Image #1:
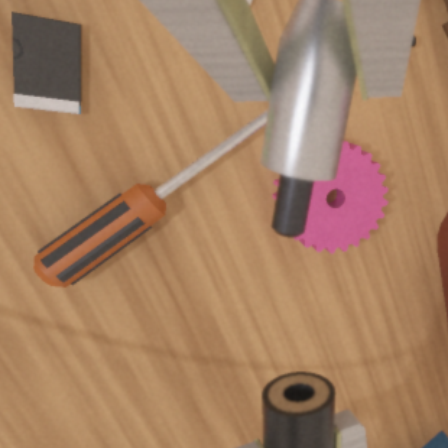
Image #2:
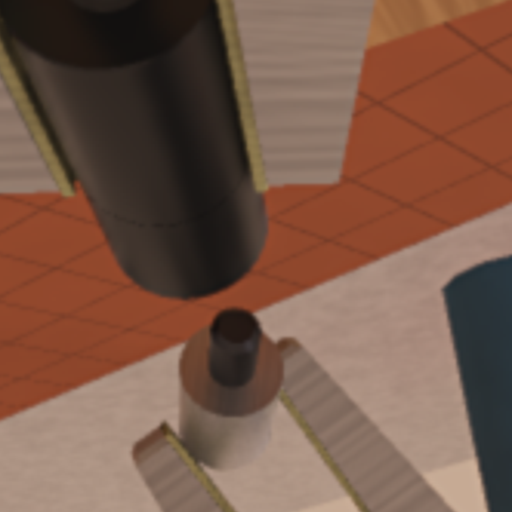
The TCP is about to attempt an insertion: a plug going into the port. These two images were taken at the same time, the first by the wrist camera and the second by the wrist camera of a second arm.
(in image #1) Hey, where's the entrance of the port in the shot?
(299, 392)
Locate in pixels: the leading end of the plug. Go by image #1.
(287, 233)
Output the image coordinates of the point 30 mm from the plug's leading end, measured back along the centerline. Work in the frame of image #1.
(320, 46)
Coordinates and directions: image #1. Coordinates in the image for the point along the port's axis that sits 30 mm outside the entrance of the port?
(300, 239)
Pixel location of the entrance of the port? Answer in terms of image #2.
(188, 226)
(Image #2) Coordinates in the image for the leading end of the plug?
(236, 327)
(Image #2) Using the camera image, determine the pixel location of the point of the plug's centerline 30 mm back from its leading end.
(225, 427)
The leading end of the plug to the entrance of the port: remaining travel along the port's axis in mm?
30 mm
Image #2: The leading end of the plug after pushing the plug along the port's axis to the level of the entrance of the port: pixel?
(193, 180)
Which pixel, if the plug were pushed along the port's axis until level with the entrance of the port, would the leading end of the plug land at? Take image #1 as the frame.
(287, 381)
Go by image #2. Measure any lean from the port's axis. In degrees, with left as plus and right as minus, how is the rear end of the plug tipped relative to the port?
+10°
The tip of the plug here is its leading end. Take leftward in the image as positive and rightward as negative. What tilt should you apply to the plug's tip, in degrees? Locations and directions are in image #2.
10°
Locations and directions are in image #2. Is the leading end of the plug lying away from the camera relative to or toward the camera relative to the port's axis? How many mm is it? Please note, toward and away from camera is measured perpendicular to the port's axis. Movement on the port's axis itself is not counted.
away, 4 mm
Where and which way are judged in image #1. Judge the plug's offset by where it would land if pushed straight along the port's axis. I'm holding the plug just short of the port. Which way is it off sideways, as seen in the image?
Left.
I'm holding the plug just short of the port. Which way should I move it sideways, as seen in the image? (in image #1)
Right.
